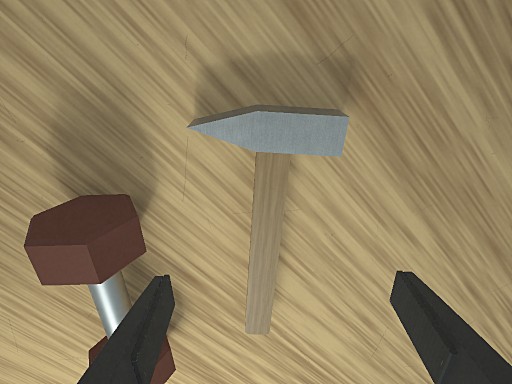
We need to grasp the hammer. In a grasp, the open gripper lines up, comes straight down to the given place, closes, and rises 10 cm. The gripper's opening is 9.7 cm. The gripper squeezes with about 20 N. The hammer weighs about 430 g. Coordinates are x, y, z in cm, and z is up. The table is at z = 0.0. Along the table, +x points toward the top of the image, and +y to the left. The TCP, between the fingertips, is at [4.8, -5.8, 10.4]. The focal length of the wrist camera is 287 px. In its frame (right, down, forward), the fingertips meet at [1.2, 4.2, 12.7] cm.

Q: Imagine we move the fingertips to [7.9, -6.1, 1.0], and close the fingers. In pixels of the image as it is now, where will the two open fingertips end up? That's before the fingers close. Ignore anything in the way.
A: [206, 154] and [347, 151]

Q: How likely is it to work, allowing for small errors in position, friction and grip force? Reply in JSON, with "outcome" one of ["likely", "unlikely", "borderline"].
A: {"outcome": "likely"}

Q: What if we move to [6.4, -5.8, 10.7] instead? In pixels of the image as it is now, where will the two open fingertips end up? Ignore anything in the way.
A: [165, 264] and [403, 259]

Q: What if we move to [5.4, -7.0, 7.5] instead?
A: [208, 240] and [394, 236]
